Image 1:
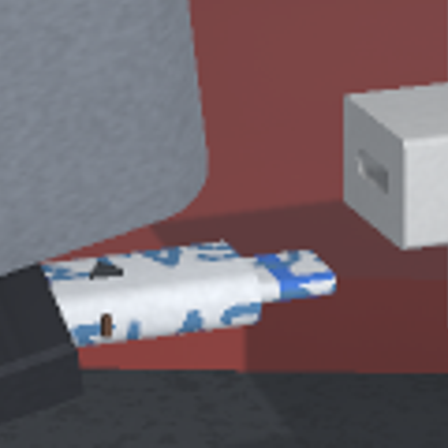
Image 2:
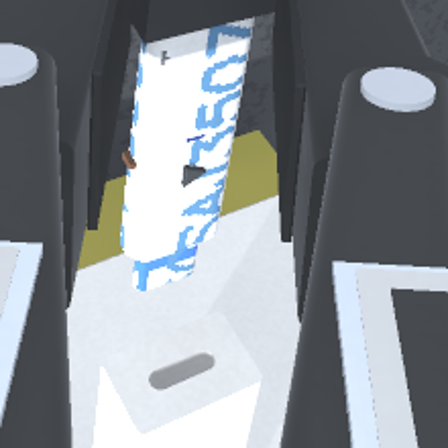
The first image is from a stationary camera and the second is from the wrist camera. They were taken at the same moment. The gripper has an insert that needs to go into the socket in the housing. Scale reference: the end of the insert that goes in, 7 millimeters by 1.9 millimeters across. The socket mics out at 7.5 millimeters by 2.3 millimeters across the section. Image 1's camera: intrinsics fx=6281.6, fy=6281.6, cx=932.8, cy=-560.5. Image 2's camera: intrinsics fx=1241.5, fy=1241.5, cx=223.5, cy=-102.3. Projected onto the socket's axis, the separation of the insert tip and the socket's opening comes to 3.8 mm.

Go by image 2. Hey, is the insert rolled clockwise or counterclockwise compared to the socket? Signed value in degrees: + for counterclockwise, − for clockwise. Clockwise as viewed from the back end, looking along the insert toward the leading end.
-3
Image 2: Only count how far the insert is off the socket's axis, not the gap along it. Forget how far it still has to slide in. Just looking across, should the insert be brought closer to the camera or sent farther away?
closer
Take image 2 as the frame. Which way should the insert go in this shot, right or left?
It should go right.
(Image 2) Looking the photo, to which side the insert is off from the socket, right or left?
Left
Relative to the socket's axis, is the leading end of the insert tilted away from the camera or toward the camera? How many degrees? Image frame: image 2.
0°
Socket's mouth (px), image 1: (373, 171)
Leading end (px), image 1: (321, 271)
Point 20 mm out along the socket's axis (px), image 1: (138, 200)
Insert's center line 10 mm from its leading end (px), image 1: (205, 286)
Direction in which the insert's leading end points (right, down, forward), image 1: [0.90, -0.07, 0.42]
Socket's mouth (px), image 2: (182, 370)
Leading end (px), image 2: (162, 276)
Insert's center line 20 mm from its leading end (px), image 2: (181, 146)
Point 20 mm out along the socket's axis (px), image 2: (203, 243)
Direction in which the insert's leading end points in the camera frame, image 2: [-0.12, 0.81, 0.57]
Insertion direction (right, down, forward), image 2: [-0.12, 0.81, 0.57]
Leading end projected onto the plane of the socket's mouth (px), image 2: (159, 299)
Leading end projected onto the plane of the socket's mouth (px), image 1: (365, 265)
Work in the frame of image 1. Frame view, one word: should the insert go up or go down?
up
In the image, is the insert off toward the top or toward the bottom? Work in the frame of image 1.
Bottom
